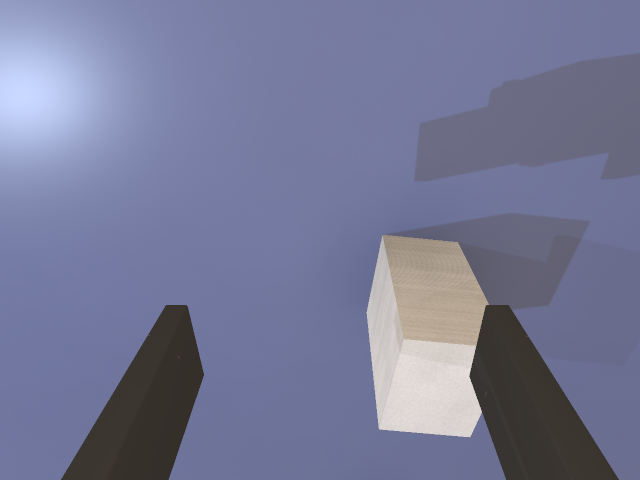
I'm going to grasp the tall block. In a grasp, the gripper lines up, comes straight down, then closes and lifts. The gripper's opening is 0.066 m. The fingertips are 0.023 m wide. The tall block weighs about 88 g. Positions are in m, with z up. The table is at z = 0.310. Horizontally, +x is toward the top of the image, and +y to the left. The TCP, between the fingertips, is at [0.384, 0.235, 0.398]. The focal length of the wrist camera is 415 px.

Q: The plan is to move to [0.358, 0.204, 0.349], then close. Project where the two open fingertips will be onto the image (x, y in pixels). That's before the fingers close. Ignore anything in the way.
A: [327, 301] and [509, 300]

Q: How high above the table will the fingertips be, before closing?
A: 0.039 m

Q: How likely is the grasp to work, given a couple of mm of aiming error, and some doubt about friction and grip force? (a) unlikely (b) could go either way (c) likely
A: c

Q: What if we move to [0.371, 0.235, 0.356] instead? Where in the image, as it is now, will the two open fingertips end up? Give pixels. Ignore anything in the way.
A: [236, 281] and [432, 280]

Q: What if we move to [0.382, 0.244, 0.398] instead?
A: [161, 348] and [437, 349]
